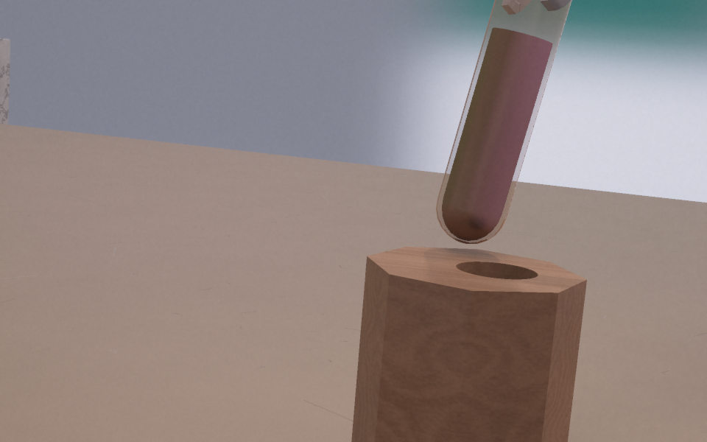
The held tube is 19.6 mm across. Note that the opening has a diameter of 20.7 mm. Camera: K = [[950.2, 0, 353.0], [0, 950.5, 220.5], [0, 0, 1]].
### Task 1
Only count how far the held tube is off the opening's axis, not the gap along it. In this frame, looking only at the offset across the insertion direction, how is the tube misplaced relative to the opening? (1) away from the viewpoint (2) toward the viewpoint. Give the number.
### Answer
1

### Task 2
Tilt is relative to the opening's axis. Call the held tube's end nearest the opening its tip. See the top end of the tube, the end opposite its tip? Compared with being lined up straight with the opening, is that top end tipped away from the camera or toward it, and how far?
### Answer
Away from the camera, 2.4 degrees.

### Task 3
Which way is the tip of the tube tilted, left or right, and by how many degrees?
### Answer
Left, 10.6 degrees

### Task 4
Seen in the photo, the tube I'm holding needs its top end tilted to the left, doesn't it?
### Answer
Yes

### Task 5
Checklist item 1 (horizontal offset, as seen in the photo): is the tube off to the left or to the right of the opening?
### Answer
Left
